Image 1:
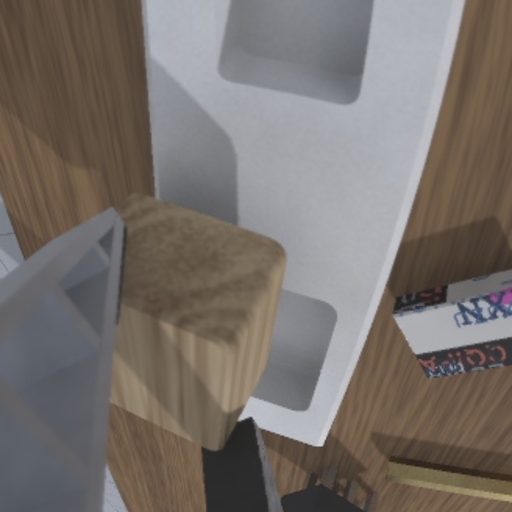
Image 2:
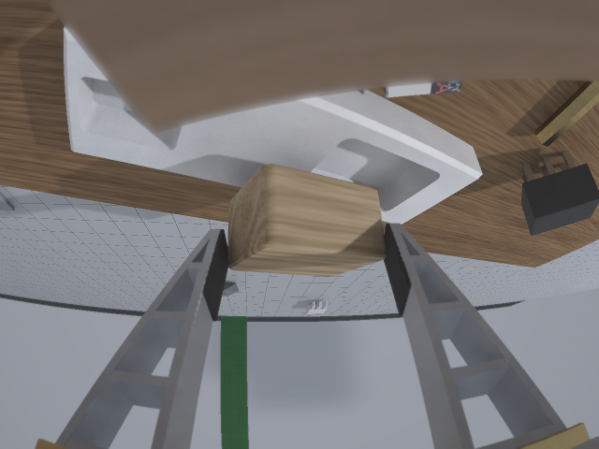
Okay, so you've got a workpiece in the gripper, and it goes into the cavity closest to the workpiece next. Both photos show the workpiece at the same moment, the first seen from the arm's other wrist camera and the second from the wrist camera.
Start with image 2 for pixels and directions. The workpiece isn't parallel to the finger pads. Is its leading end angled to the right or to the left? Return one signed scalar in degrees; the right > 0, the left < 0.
-1
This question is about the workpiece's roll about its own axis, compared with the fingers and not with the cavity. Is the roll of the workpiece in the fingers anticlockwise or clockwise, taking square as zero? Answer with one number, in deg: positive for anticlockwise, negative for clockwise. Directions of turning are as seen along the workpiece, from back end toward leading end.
-32
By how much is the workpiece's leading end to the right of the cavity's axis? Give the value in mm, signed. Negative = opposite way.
-26
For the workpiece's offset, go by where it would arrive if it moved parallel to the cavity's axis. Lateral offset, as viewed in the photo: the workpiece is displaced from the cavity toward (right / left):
Left
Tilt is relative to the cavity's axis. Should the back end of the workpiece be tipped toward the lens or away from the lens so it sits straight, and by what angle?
Toward the lens, 6°
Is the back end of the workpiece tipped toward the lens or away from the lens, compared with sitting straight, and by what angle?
Away from the lens, 6°
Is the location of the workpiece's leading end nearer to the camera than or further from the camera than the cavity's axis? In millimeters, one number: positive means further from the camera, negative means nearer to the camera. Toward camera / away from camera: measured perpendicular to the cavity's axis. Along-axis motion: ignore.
-4
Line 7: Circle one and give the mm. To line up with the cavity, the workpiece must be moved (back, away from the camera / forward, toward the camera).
Back, away from the camera, 4 mm
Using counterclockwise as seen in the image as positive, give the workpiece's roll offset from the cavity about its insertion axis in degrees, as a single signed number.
-2
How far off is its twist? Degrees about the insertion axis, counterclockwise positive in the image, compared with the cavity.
-2
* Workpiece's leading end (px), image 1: [204, 287]
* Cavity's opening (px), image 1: [255, 347]
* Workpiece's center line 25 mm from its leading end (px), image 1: [148, 374]
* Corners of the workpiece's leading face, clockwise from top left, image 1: [131, 190], [286, 243], [263, 367], [147, 318]
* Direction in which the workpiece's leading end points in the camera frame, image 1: [0.49, -0.73, 0.49]
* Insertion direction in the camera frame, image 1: [0.41, -0.71, 0.57]
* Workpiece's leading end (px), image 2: [302, 195]
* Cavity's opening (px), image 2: [370, 181]
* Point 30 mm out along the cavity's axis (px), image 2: [381, 256]
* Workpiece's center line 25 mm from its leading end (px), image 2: [306, 263]
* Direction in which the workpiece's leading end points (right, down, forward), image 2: [-0.05, -0.94, 0.33]
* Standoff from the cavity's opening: 6 mm
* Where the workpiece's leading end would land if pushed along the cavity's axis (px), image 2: [302, 182]
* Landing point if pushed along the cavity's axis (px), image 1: [213, 270]
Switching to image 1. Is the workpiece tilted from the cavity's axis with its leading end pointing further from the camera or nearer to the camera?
Nearer
